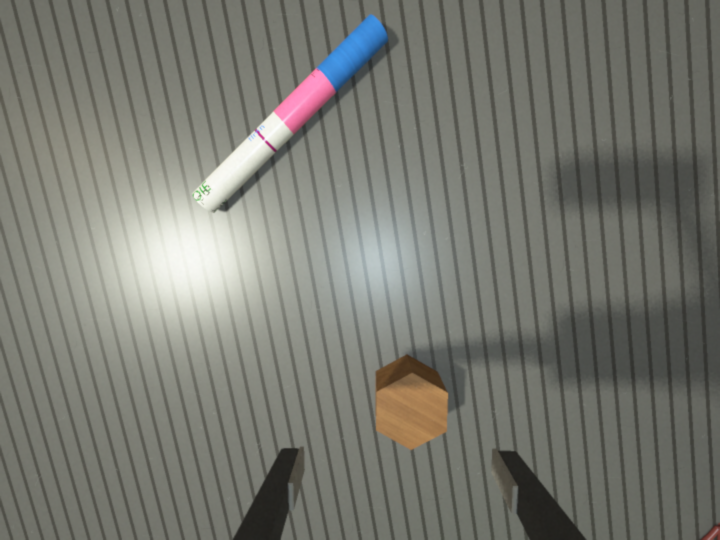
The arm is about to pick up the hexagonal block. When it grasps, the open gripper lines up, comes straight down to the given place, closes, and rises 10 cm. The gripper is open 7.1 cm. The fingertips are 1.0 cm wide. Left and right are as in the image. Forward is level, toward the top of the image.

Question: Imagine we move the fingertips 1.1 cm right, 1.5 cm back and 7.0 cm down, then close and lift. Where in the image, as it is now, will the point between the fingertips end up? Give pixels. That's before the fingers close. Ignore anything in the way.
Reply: (406, 405)

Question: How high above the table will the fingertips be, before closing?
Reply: 2.3 cm

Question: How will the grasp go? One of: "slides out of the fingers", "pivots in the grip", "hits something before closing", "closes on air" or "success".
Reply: success

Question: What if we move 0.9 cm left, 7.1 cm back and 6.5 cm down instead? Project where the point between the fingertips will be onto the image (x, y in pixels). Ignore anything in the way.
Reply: (371, 497)

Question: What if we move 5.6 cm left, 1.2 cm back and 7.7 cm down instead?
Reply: (295, 392)

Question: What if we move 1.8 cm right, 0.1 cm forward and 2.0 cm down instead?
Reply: (435, 426)

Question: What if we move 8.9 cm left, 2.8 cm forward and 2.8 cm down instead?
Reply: (198, 359)

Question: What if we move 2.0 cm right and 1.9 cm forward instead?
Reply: (452, 414)

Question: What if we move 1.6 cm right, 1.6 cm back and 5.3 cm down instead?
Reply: (418, 422)

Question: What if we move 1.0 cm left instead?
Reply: (371, 459)

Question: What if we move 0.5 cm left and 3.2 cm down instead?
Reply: (381, 414)
